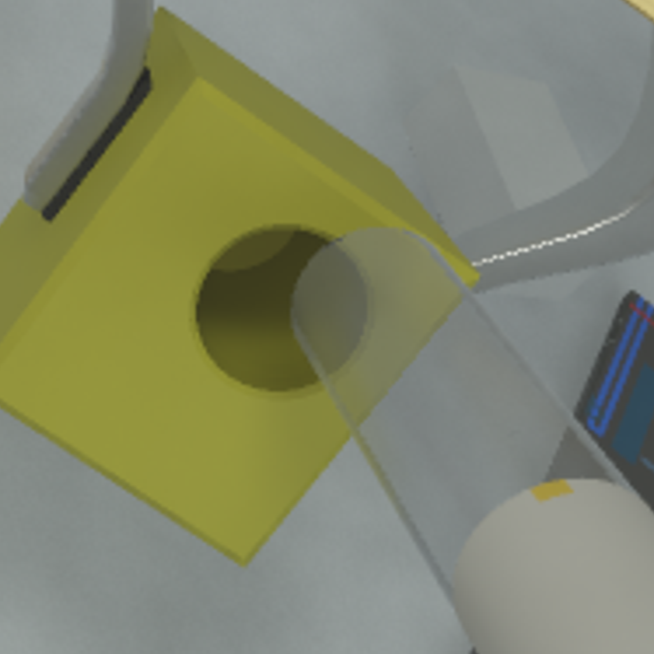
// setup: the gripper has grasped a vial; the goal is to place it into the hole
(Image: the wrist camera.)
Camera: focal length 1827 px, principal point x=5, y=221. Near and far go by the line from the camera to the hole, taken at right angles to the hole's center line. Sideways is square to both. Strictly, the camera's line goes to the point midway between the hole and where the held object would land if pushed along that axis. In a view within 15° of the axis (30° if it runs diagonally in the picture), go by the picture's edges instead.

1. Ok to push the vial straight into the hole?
No. Swing the vial's rear end 2 deg left and 9 deg towards the camera, pivoting on its tip. Move the vial 9.3 mm left. Then guide it straight in.
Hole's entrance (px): x=282, y=313
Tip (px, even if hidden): x=369, y=299
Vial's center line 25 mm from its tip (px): x=444, y=407
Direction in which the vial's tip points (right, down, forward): [-0.11, -0.38, 0.92]
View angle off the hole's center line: 21 deg
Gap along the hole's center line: 9.2 mm
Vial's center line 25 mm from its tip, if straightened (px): x=419, y=379
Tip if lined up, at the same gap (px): x=295, y=339
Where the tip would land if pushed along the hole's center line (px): x=353, y=274
